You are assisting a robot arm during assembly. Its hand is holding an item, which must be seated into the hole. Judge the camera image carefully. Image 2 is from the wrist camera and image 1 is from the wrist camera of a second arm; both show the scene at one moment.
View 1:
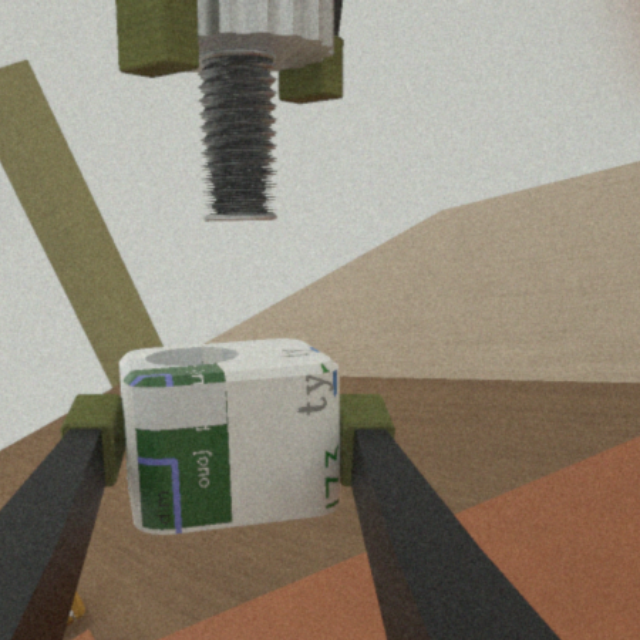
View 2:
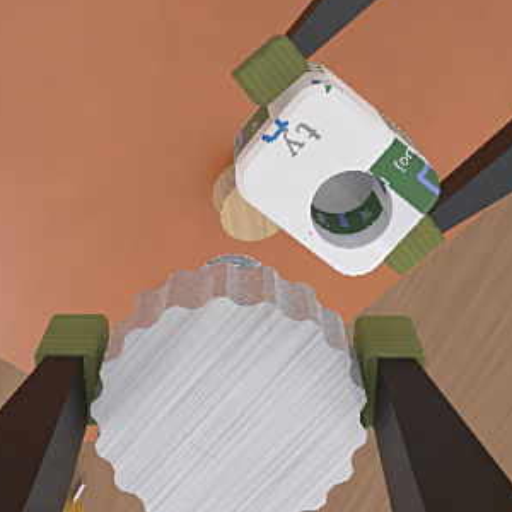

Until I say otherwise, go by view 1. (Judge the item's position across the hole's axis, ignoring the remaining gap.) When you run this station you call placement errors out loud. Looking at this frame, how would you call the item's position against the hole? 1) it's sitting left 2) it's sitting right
2
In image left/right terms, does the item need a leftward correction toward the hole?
Yes
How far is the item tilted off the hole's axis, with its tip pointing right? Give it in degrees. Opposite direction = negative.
-1.1
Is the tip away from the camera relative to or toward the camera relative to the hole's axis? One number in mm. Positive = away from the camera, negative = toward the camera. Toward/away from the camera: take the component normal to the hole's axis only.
+29.5
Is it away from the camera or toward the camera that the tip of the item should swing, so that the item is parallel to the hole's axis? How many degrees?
Away, 1.3 degrees
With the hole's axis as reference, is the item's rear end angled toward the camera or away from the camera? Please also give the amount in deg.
Away, 1.3 degrees
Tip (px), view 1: x=240, y=220
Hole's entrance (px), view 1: x=192, y=355
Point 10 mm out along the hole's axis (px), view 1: x=189, y=312
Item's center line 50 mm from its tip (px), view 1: x=236, y=14
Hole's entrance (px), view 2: x=351, y=210
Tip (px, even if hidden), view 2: x=233, y=292
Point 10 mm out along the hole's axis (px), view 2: x=357, y=223
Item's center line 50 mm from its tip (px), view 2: x=229, y=405
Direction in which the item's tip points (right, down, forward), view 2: [0.01, -0.39, 0.92]
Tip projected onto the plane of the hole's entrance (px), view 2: x=231, y=246
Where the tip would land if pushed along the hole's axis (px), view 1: x=244, y=331
